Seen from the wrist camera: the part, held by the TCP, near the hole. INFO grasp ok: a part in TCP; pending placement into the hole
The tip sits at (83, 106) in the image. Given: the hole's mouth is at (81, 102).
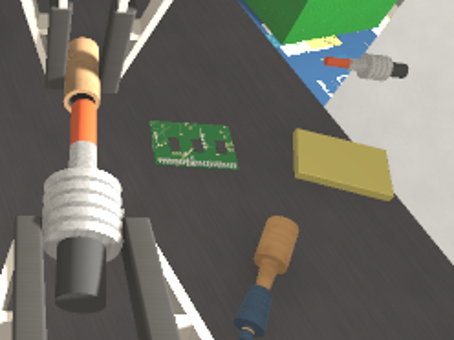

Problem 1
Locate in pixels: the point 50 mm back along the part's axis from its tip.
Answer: (80, 297)
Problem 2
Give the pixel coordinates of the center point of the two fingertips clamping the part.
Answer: (80, 227)
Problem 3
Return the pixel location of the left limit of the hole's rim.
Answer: (68, 102)
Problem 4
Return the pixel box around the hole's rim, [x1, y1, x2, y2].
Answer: [68, 93, 94, 111]
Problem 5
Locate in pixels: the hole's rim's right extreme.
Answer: (94, 102)
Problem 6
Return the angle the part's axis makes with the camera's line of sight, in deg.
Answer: 49 degrees
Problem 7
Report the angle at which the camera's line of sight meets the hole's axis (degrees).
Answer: 44 degrees
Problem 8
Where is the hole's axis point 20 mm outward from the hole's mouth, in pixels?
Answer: (80, 156)
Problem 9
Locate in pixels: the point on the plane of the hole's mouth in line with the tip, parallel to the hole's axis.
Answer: (83, 76)
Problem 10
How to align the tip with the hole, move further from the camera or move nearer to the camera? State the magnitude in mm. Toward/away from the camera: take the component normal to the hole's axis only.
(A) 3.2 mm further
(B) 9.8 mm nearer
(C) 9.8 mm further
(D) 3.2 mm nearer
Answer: C
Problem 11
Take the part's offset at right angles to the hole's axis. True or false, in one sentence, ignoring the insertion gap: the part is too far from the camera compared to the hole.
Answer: False, it is not too far from the camera.
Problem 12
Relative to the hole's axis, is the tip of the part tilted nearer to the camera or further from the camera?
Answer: nearer
